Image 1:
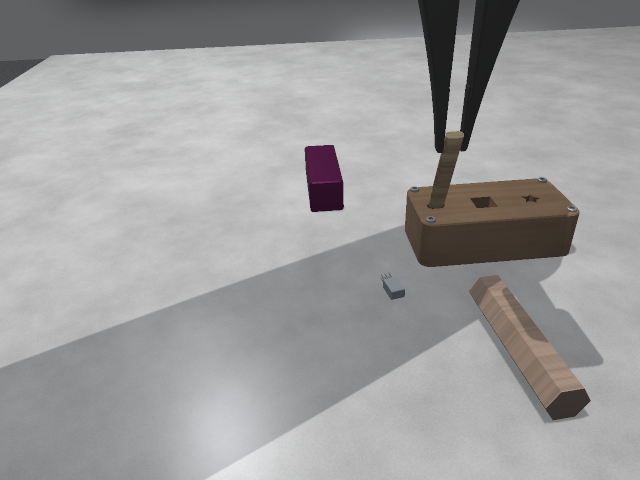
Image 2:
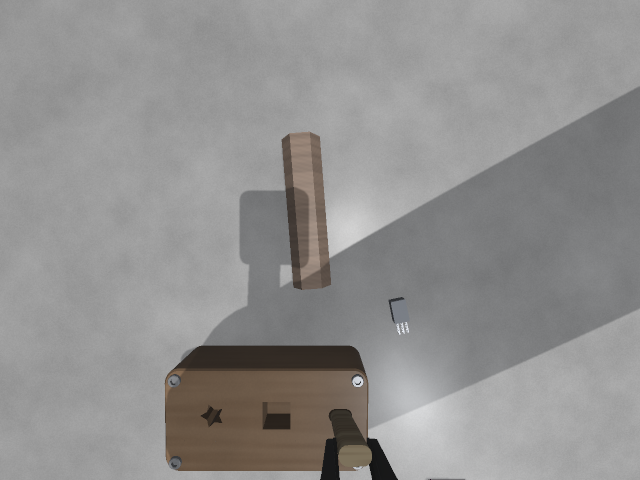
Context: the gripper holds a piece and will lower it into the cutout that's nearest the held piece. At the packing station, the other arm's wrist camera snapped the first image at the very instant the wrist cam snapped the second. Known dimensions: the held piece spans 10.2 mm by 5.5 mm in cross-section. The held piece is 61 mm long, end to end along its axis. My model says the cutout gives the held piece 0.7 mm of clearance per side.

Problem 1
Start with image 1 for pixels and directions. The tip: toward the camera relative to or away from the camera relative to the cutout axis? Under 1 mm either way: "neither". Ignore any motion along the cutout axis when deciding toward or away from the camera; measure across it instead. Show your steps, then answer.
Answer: Image 1: tip at (436, 204), cutout at (435, 205)
Image 2: tip at (340, 416), cutout at (340, 415)
Let g be the gap along the axis, d the offset away from image 1's camera, and s the offset to the right in image 1
s ≈ 0.1 mm
In image 1 it looks 0.8 mm out along the axis: 0.87 g + 0.48 d = 0.8
In image 2 it looks 0.3 mm out along the axis: 0.52 g + 0.77 d - 0.36 s = 0.3
Solving: g = 1.1 mm, d = -0.3 mm
Answer: neither

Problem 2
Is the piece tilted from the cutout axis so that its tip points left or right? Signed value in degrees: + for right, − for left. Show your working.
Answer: Tip at (436, 204)
50 mm back along its center line: (451, 148)
If it were straight, that would be at (443, 130)
The difference has a component of 9.4 px right
At about 1.77 px/mm, that's 9.4 / 1.77 = 5.3 mm
Its tail end leans asin(5.3 / 50) = 6° that way, so its tip points left
Answer: -6

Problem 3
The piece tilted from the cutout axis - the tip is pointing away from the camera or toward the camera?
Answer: Away
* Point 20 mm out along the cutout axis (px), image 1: (438, 177)
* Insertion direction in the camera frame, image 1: [0.04, 0.85, 0.53]
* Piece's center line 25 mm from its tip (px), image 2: (345, 428)
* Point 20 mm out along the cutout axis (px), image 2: (343, 444)
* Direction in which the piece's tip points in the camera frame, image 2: [-0.01, 0.35, 0.94]
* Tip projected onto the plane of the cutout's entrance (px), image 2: (340, 415)
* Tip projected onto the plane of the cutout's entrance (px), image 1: (436, 206)
